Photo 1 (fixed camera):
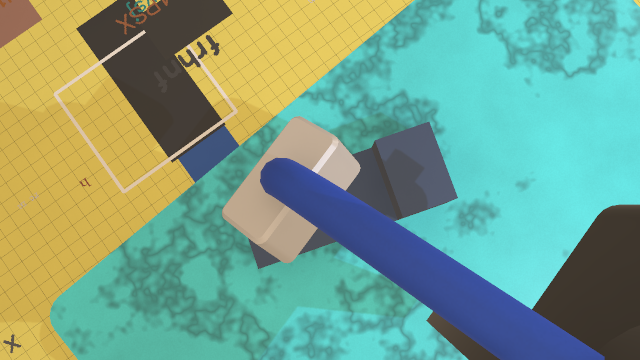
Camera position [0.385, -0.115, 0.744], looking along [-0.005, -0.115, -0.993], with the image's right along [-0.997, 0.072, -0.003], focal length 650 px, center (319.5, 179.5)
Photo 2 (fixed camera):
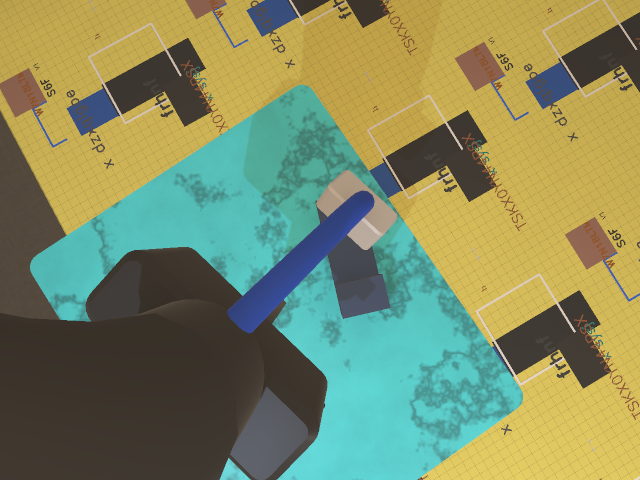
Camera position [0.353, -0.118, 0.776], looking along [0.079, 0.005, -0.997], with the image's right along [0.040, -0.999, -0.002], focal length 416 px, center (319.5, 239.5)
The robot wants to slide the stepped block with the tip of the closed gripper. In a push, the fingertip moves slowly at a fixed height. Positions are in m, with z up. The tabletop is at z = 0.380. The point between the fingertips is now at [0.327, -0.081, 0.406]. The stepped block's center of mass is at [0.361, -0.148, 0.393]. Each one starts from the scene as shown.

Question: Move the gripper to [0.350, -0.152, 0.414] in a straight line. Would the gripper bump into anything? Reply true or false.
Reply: true

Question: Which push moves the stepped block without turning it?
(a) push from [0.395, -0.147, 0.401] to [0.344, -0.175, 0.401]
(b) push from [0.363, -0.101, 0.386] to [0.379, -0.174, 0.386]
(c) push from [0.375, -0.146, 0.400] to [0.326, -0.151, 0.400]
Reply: (c)

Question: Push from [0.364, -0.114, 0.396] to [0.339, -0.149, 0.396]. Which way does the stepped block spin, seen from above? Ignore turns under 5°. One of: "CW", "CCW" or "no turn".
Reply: CCW
